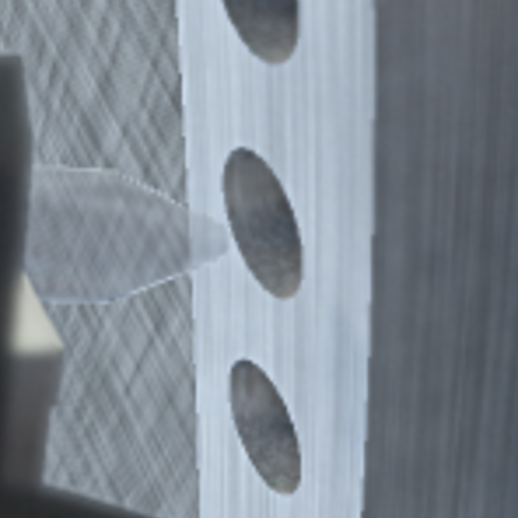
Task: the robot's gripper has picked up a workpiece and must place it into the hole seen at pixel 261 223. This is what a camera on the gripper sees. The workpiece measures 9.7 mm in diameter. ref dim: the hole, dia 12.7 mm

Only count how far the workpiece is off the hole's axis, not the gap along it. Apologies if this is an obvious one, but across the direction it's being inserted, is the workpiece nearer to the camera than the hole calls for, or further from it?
nearer
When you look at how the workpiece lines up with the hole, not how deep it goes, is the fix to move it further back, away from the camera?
Yes
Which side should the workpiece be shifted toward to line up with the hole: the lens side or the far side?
the far side
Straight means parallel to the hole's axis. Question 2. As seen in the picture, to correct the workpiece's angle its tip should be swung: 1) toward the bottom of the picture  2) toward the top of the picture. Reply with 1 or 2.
2
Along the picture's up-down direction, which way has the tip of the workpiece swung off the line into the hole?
Downward
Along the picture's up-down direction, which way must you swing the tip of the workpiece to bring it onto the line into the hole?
Upward
